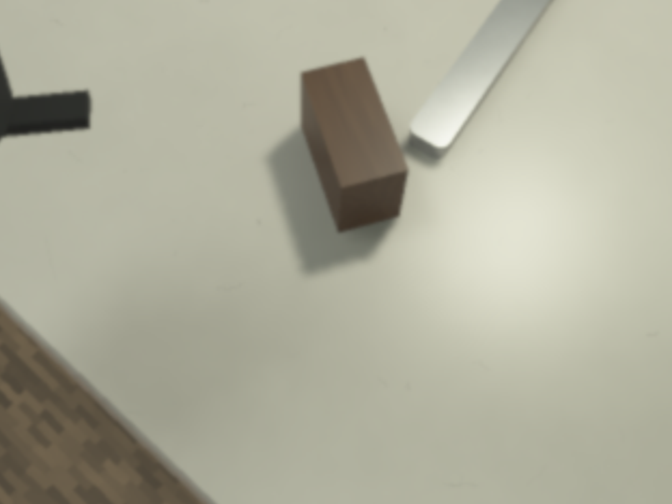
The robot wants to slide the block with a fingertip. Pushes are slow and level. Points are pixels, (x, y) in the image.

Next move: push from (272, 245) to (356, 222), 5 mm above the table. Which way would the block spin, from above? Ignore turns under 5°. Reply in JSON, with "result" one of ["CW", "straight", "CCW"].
{"result": "CCW"}
